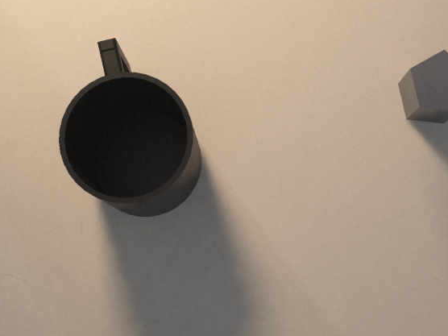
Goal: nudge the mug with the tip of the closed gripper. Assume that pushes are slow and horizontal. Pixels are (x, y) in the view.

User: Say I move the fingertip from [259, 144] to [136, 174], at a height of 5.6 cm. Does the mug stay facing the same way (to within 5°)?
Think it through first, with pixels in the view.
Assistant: In the view, it goes mostly left.
The center of mass is at [136, 143]. Projected to the push's height, it's at [133, 139].
The push's line passes below the center of mass.
Pushing left, below the center of mass, turns it clockwise.
Answer: No
